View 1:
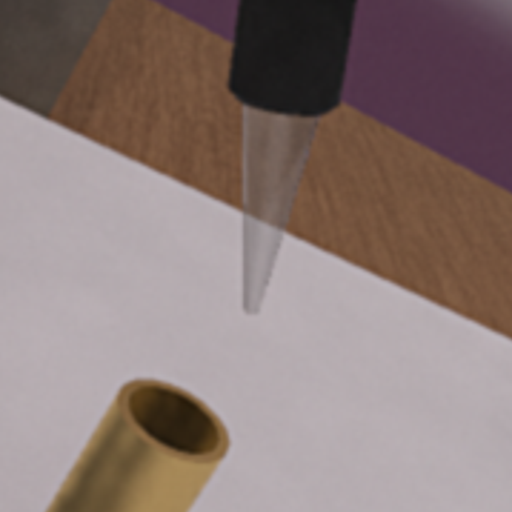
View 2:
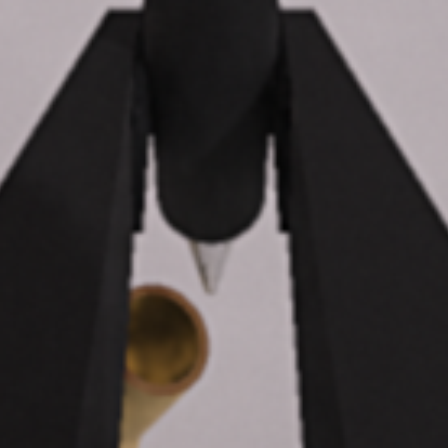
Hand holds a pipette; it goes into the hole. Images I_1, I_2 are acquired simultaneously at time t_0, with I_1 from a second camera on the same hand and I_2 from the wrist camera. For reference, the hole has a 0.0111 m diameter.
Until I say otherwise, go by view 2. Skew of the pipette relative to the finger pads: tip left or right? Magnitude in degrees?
0°
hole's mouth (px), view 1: (174, 419)
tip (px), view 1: (251, 312)
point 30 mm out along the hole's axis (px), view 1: (314, 197)
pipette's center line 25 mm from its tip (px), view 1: (285, 82)
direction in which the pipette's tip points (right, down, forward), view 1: [-0.18, 0.95, 0.26]
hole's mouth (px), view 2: (158, 338)
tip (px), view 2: (211, 287)
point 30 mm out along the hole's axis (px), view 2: (254, 233)
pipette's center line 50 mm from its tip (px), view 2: (211, 49)
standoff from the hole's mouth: 15.5 mm
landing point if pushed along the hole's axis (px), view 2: (164, 338)
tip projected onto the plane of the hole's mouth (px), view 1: (181, 422)
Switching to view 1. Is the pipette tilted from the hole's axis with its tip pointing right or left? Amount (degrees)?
right, 22°
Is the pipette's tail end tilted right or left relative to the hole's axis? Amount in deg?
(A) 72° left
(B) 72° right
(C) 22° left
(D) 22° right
C
